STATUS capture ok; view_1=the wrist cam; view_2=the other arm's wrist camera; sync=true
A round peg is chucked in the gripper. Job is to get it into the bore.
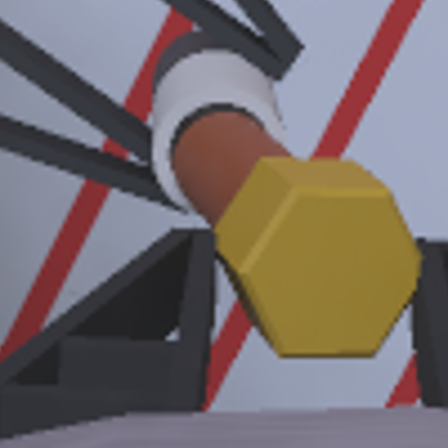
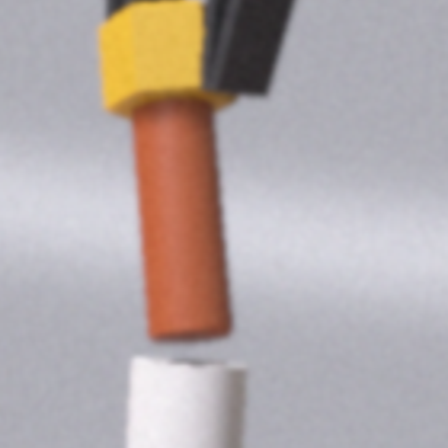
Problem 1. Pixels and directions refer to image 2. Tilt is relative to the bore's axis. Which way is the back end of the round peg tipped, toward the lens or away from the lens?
Away from the lens
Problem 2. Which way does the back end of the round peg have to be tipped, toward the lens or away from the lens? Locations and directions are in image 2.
Toward the lens
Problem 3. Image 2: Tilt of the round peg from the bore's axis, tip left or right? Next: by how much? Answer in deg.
Right, 8°
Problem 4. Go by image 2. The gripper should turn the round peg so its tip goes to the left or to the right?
So the tip goes to the left.
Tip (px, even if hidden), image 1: (221, 161)
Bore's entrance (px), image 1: (220, 153)
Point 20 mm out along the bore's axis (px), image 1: (229, 223)
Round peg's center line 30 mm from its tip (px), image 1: (324, 263)
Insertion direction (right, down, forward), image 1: [-0.05, -0.13, 0.99]
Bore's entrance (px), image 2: (190, 363)
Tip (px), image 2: (191, 339)
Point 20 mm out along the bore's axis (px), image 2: (201, 159)
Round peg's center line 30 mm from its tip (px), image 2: (167, 46)
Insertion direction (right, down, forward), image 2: [-0.06, 1.00, -0.03]
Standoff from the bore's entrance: 2 mm
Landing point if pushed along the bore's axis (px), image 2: (190, 363)
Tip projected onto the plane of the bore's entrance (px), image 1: (220, 153)
